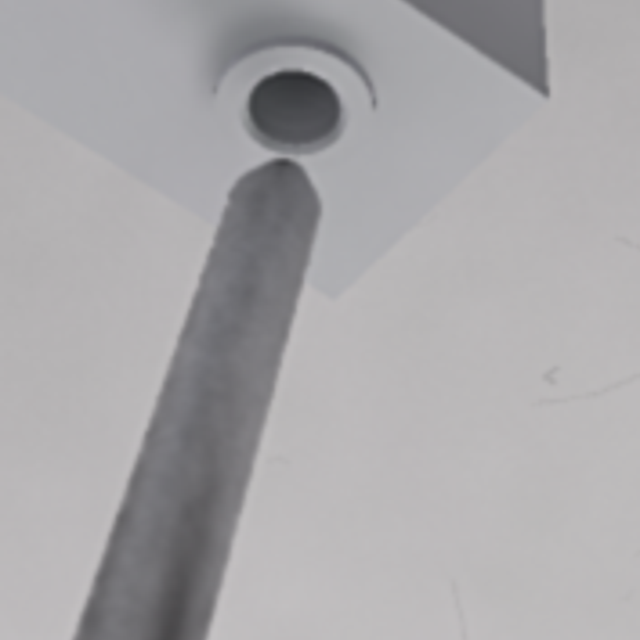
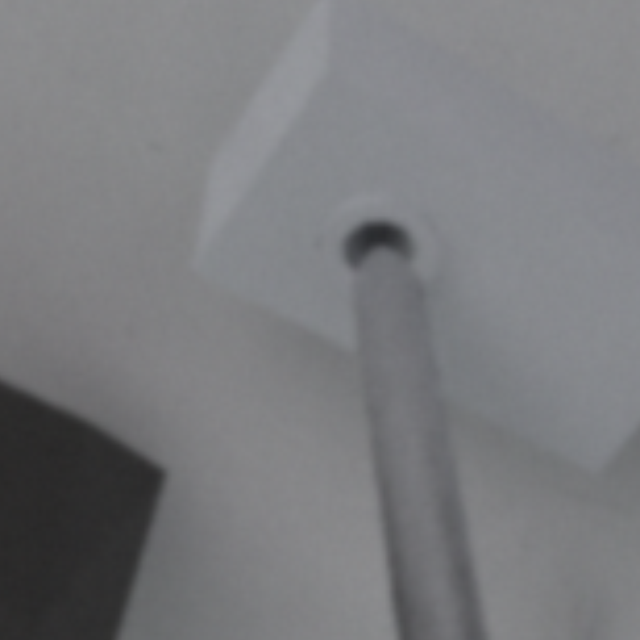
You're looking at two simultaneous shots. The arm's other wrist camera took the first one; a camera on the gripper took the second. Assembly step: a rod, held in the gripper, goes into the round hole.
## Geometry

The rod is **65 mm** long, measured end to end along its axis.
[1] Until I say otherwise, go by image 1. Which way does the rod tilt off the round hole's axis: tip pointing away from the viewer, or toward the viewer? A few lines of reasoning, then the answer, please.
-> If it were straight, the rod would be seen about 38° from end-on
It's seen about 31° from end-on
Its back end leans 38 - 31 = 7° toward the viewer, so its tip points away from the viewer
=> away

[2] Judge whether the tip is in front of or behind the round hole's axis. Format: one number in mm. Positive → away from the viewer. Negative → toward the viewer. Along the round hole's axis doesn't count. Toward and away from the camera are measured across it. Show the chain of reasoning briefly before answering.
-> Image 1: tip at (283, 179), round hole at (293, 112)
Image 2: tip at (381, 262), round hole at (379, 254)
Let g be the gap along the axis, d the offset away from image 1's camera, and s the offset to the right in image 1
s ≈ -0.2 mm
In image 1 it looks 4.9 mm out along the axis: 0.59 g + 0.81 d = 4.9
In image 2 it looks 0.7 mm out along the axis: 0.52 g - 0.85 d - 0.01 s = 0.7
Solving: g = 5.1 mm, d = 2.3 mm
=> 2.3

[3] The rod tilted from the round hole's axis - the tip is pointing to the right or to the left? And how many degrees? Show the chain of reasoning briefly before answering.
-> Tip at (283, 179)
30 mm back along its center line: (206, 428)
If it were straight, that would be at (249, 489)
The difference has a component of 48.9 px to the left
At about 17.01 px/mm, that's 48.9 / 17.01 = 2.9 mm
Its back end leans asin(2.9 / 30) = 6° that way, so its tip points to the right
=> 6 degrees right
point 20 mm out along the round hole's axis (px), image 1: (274, 293)
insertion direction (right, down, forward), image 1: [0.10, -0.56, 0.83]
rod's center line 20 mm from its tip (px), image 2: (406, 415)
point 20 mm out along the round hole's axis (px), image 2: (380, 376)
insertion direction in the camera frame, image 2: [-0.10, -0.54, 0.83]
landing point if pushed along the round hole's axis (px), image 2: (381, 234)
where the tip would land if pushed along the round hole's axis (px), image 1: (288, 136)

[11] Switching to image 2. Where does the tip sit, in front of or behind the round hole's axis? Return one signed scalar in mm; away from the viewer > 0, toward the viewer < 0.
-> -2.3

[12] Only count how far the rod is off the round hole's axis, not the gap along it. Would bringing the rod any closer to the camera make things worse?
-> Yes
